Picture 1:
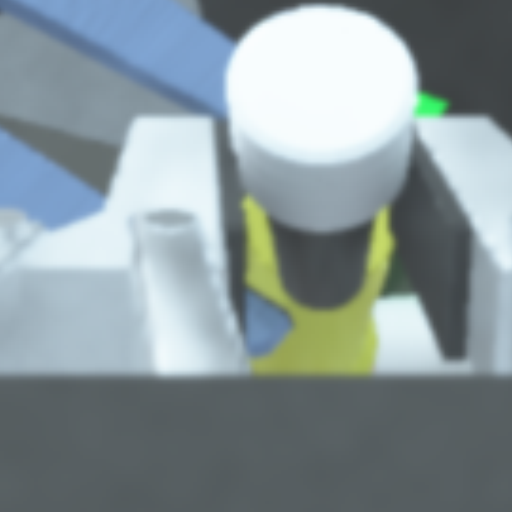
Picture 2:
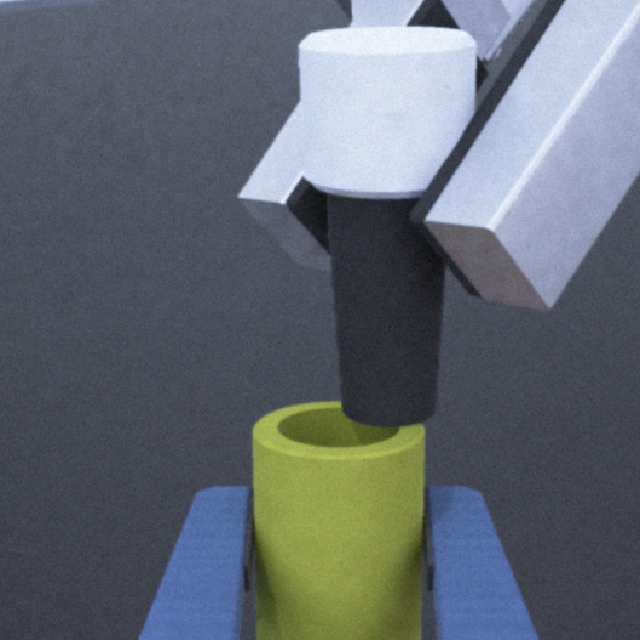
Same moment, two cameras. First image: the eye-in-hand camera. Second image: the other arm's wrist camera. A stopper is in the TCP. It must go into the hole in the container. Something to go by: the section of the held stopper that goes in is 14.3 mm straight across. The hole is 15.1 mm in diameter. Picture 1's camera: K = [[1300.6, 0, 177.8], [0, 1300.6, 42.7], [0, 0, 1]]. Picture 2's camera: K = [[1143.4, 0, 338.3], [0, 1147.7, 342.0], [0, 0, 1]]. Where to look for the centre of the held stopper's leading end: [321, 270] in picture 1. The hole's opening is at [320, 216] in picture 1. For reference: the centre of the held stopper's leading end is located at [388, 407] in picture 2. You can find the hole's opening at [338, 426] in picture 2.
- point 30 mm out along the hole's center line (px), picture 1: [337, 113]
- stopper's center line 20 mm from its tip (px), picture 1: [321, 196]
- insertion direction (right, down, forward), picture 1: [0.02, 0.52, 0.85]
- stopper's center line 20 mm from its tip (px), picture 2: [388, 254]
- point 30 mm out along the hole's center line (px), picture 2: [338, 179]
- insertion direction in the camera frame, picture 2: [0.00, 0.97, 0.25]
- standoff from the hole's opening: 0.8 mm
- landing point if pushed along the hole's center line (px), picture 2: [388, 413]
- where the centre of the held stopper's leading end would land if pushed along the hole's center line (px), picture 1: [321, 272]

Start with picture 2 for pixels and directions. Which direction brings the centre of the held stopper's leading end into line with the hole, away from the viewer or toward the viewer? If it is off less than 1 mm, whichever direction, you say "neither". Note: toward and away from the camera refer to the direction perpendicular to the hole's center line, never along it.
toward

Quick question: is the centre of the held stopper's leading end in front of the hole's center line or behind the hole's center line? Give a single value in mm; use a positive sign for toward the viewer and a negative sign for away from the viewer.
-5.3

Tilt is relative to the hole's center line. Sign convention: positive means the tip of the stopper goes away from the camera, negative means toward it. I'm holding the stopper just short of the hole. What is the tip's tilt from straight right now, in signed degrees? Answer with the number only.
6

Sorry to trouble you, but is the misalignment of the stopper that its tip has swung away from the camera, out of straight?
Yes

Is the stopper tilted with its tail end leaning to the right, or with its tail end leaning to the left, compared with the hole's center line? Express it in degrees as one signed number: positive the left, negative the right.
1

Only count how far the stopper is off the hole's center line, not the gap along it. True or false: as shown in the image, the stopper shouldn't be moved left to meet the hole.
False

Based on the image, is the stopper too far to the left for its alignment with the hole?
No

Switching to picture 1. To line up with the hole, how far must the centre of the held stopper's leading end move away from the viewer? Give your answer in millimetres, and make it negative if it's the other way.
8.0

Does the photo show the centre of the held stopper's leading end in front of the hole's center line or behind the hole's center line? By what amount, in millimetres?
8.0 mm in front
